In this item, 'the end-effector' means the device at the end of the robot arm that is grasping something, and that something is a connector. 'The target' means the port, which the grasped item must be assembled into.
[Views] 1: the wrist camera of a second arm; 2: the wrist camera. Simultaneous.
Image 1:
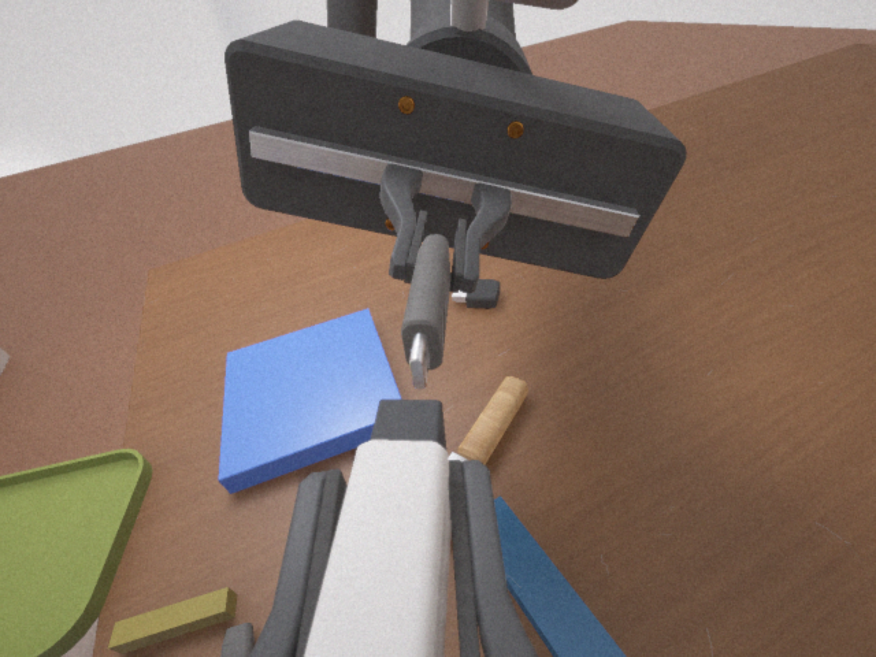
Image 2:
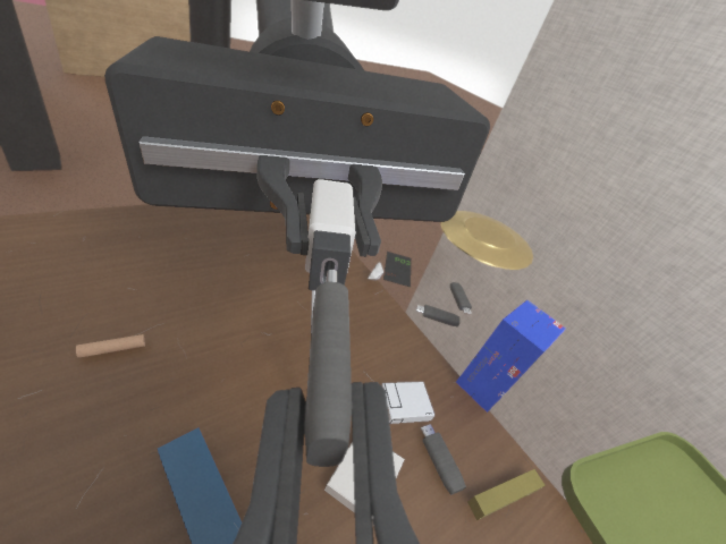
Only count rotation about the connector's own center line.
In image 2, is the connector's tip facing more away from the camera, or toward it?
away

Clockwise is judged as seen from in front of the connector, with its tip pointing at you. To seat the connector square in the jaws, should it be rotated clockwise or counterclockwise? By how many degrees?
clockwise, 15 degrees

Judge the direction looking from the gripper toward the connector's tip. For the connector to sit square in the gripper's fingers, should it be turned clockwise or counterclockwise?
counterclockwise

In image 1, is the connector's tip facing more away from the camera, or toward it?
toward
